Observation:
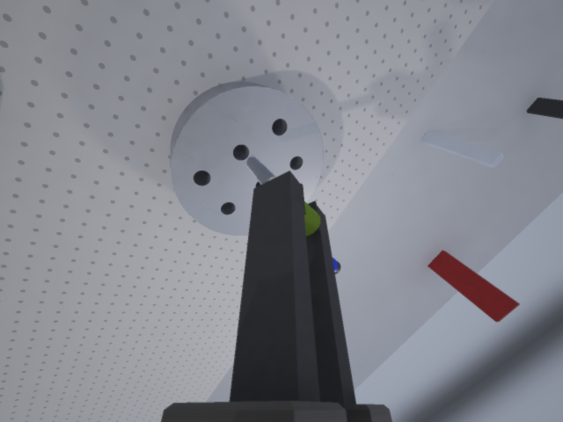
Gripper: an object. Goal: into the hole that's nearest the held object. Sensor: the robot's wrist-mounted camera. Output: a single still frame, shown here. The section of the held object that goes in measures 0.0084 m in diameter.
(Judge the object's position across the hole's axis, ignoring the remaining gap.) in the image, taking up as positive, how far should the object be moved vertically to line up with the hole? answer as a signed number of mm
-3.1 mm
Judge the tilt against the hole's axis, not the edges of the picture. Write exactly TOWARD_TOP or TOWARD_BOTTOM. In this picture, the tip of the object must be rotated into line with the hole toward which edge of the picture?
TOWARD_TOP
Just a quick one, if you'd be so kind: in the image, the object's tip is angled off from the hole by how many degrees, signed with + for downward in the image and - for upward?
+2°
